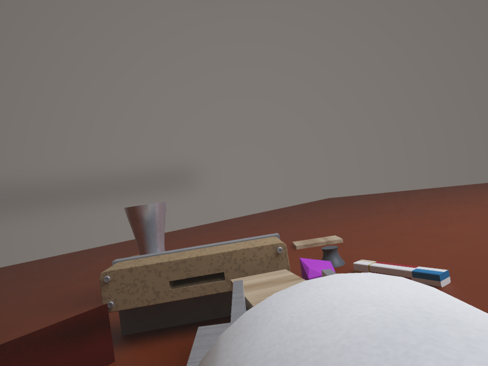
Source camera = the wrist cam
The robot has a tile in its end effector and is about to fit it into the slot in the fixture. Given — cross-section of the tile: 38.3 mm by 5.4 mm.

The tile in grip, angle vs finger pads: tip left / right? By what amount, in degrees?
left, 13°

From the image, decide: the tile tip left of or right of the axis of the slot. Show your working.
Tip at [259, 278], slot at [197, 280]
Gap along the axis ≈ 15.7 mm
Pushed straight in, it lands at [256, 272]
Its miss has a component of 59.4 px right
Scale that way ≈ 1.42 px/mm
Offset = 59.4 / 1.42 = 41.8 mm
Answer: right

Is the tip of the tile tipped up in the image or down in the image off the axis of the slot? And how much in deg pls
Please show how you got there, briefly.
Tip at [259, 278]
30 mm back along its center line: [274, 290]
If it were straight, that would be at [265, 292]
The difference has a component of 1.3 px up in the image
At about 1.79 px/mm, that's 1.3 / 1.79 = 0.7 mm
Its rear end leans asin(0.7 / 30) = 1° that way, so its tip points down in the image
Answer: down, 1°

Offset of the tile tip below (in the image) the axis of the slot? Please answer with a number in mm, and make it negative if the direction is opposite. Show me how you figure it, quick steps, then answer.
Tip at [259, 278], slot at [197, 280]
Gap along the axis ≈ 15.7 mm
Pushed straight in, it lands at [256, 272]
Its miss has a component of 7.2 px up in the image
Scale that way ≈ 1.44 px/mm
Offset = 7.2 / 1.44 = 5.0 mm
Answer: -5.0

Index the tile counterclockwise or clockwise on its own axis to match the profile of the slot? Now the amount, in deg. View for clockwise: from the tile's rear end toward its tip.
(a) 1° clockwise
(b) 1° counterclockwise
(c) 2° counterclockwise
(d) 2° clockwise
c
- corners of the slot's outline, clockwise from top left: [168, 281], [223, 272], [225, 280], [169, 289]
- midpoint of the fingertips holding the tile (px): [284, 294]
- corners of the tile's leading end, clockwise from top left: [230, 279], [285, 269], [286, 277], [231, 288]
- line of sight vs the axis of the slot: 15°
